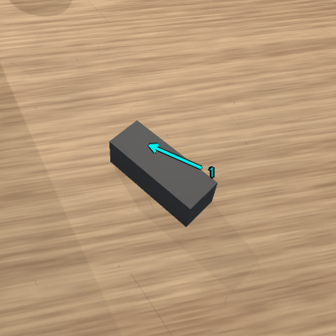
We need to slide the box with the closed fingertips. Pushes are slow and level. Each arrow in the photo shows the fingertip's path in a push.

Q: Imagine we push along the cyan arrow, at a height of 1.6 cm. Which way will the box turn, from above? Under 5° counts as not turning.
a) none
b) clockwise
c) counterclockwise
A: c
